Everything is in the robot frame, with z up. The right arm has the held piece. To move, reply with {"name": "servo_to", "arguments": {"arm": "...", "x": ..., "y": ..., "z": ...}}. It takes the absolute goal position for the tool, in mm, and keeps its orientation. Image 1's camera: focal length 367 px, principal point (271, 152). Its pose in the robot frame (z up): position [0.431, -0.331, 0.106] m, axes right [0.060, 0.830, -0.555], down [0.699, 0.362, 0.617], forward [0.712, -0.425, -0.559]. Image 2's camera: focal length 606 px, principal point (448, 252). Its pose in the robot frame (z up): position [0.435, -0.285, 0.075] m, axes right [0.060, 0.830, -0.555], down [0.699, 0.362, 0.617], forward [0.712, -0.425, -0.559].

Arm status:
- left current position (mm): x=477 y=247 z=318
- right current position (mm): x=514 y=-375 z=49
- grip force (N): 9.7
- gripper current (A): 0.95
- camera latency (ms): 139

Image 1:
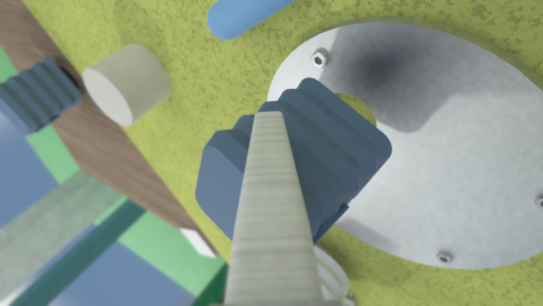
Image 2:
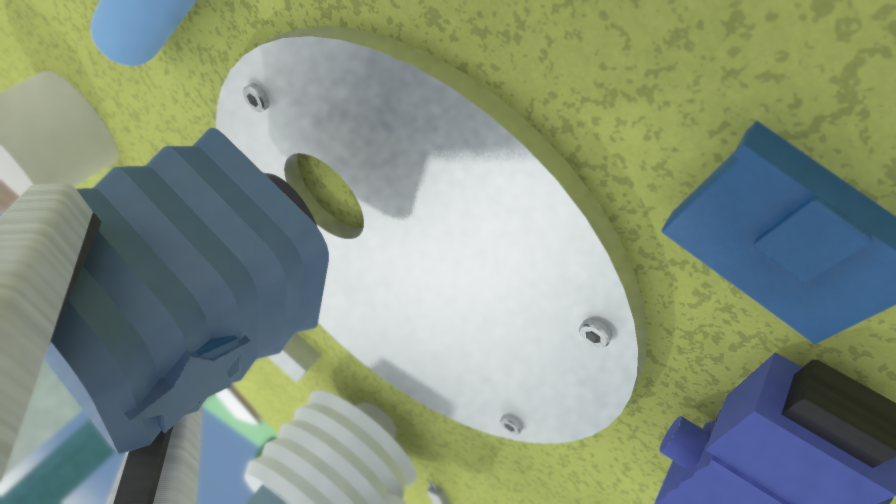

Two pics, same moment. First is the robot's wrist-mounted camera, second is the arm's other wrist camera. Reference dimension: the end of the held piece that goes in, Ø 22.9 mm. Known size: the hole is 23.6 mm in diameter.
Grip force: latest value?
9.7 N
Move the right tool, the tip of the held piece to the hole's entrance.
{"name": "servo_to", "arguments": {"arm": "right", "x": 518, "y": -378, "z": 36}}
